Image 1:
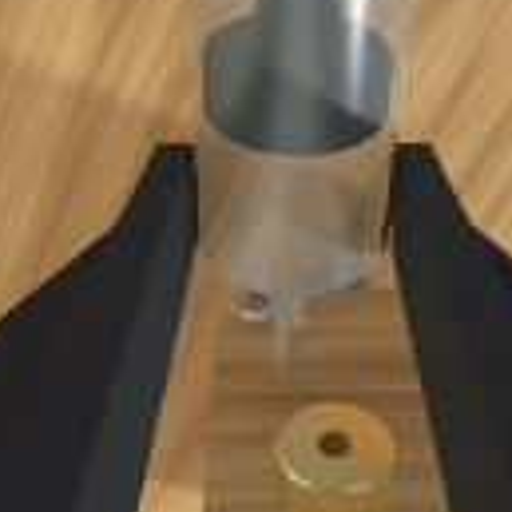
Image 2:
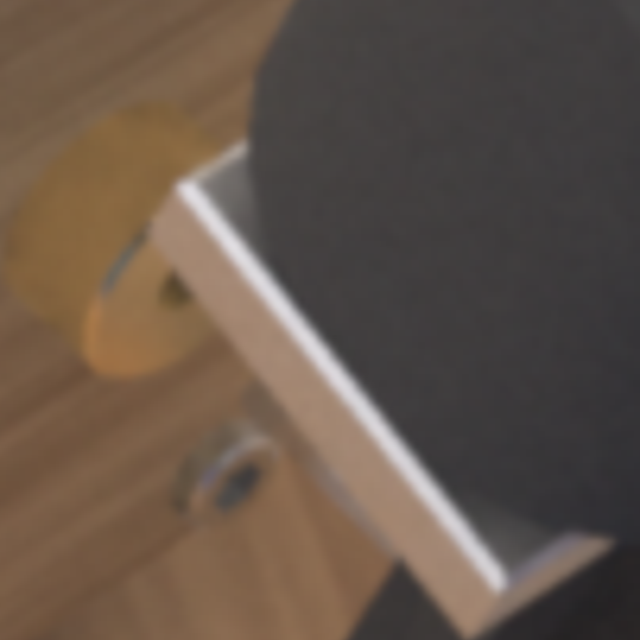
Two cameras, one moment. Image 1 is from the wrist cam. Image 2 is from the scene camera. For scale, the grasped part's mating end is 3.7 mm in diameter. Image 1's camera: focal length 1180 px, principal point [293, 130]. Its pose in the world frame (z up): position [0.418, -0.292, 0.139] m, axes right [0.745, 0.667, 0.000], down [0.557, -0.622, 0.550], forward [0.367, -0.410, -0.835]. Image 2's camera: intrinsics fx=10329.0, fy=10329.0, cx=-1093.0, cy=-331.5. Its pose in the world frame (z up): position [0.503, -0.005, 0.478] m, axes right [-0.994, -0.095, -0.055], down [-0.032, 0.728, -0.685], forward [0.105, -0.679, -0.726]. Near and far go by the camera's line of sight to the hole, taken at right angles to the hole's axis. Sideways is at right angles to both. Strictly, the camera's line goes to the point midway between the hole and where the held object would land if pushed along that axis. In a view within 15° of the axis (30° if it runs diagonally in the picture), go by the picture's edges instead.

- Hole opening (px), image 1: [334, 444]
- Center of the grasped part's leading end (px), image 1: [288, 362]
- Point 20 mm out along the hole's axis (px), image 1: [339, 314]
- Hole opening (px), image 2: [185, 281]
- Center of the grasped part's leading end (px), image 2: [260, 388]
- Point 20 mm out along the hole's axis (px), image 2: [434, 508]
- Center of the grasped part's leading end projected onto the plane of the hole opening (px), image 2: [252, 381]
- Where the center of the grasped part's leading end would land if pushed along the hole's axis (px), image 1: [288, 365]

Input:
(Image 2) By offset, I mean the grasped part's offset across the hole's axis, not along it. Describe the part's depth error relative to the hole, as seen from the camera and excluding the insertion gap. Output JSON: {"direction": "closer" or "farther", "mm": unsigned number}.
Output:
{"direction": "farther", "mm": 14}

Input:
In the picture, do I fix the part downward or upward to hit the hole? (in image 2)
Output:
Fix it upward in the picture.

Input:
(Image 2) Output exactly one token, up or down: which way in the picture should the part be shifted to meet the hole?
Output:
up
